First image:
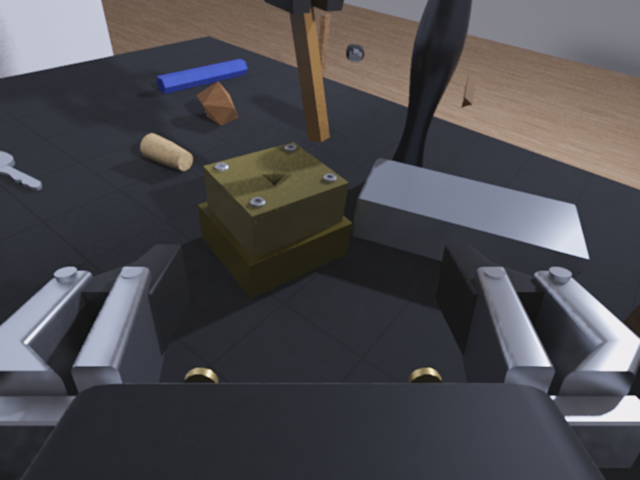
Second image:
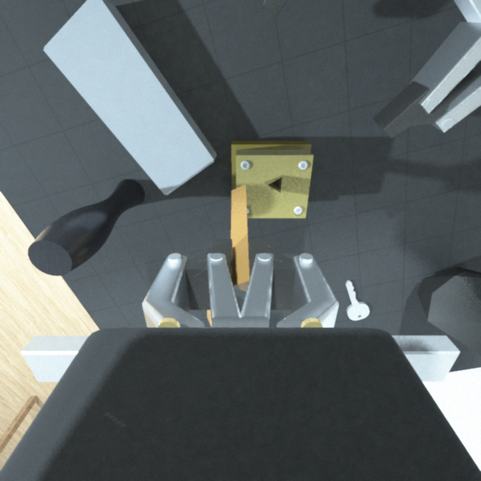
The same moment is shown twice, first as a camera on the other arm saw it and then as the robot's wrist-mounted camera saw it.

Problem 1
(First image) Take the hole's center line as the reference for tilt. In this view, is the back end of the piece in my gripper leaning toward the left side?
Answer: Yes

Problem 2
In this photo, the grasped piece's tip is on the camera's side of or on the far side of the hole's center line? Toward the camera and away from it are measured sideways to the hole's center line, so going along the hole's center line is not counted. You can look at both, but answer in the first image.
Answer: Far side

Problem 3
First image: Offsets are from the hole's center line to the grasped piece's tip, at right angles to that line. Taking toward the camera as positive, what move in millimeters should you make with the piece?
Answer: 13 mm

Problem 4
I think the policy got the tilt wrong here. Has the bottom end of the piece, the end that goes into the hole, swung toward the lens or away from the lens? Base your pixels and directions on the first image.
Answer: toward
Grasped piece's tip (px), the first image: (319, 139)
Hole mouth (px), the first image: (273, 178)
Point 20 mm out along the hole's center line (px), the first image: (274, 131)
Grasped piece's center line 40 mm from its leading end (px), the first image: (304, 30)
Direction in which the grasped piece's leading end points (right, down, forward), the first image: [0.14, 0.90, 0.42]
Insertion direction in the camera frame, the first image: [-0.08, 0.75, 0.66]
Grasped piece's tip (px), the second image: (240, 190)
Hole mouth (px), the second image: (276, 185)
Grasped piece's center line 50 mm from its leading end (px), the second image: (242, 260)
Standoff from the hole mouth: 12 mm
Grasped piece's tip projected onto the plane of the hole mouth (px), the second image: (240, 184)
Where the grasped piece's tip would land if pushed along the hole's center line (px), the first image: (317, 164)

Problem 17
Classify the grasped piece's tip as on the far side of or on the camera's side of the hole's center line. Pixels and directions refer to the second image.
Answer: Camera's side
